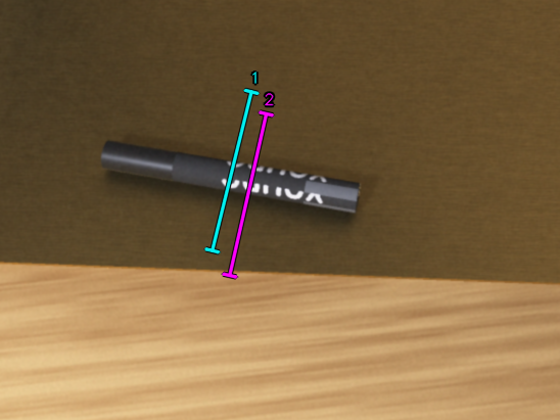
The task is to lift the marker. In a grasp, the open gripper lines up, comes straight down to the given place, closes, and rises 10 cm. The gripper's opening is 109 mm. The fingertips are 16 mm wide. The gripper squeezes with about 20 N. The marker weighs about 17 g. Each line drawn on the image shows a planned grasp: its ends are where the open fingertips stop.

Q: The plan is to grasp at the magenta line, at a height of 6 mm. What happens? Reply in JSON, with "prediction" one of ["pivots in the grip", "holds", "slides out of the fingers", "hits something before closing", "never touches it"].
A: {"prediction": "holds"}
